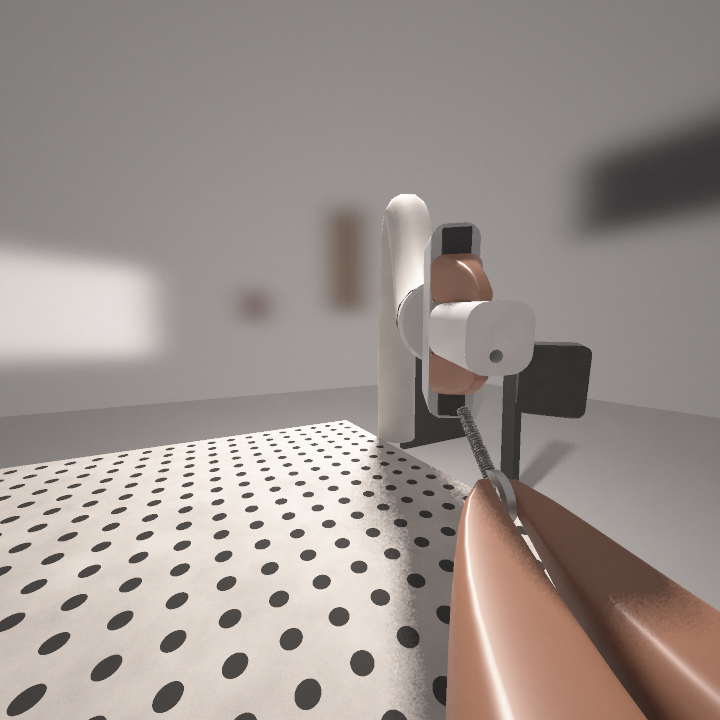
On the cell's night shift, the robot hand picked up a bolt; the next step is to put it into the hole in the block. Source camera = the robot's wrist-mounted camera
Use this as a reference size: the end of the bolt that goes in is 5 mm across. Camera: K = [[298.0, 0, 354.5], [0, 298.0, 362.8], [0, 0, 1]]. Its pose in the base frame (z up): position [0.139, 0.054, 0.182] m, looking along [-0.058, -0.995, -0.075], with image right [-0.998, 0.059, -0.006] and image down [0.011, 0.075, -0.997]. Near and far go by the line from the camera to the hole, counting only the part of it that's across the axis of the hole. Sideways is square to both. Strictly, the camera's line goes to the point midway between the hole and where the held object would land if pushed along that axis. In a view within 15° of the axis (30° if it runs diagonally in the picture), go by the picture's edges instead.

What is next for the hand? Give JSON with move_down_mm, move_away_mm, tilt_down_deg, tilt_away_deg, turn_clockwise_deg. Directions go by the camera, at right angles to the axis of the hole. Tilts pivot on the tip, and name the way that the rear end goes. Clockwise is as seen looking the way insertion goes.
{"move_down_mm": -24.2, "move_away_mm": 1.0, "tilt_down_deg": -29, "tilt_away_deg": -23, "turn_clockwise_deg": 0}
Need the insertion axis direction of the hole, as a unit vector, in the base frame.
[-0.01, -0.99, 0.11]
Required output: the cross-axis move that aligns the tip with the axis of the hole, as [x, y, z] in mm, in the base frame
[-12.4, 2.4, 20.7]
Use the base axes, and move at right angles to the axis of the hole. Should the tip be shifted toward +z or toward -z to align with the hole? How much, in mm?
+z, 20.7 mm
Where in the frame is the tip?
(462, 409)
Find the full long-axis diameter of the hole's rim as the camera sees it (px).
14 px
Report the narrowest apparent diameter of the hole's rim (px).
13 px
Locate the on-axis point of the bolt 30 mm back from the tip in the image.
(494, 487)
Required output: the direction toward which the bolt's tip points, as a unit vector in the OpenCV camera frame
[-0.10, -0.73, 0.67]
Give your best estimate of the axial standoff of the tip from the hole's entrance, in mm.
1.4 mm
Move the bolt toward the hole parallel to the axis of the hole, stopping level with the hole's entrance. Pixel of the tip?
(461, 408)
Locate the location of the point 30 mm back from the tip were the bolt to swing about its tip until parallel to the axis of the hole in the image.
(503, 444)
